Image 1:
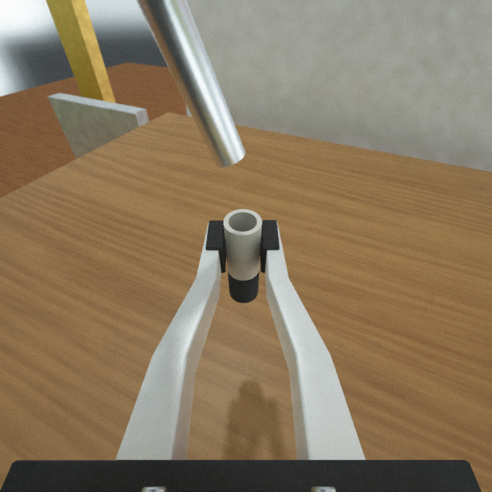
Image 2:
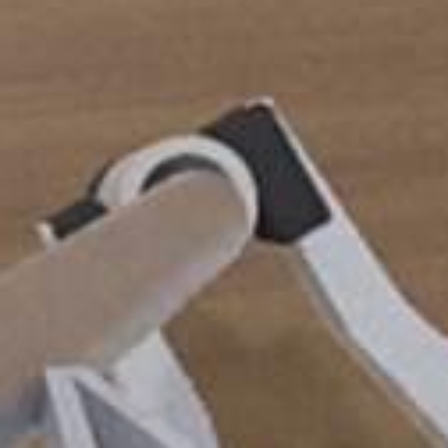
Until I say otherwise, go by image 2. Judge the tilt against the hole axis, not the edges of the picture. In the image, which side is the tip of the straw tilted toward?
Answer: Right
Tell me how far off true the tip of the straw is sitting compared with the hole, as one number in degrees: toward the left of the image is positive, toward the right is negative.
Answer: -18.2°
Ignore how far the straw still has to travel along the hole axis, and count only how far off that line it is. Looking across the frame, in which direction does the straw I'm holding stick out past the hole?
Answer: To the left.
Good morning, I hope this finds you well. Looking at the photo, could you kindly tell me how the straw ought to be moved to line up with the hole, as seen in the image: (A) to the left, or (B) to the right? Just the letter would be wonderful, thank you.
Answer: B
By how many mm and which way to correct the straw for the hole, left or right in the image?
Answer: 3.0 mm right
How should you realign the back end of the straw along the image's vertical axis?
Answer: Tilt it up
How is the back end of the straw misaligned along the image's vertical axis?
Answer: Tilted down
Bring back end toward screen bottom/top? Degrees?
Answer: Toward screen top, 8.3°
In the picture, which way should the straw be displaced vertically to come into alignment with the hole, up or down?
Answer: Up
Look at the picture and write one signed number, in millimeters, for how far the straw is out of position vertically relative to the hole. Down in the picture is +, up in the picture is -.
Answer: +2.4 mm
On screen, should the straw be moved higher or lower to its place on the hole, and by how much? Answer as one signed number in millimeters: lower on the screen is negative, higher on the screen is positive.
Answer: +2.4 mm
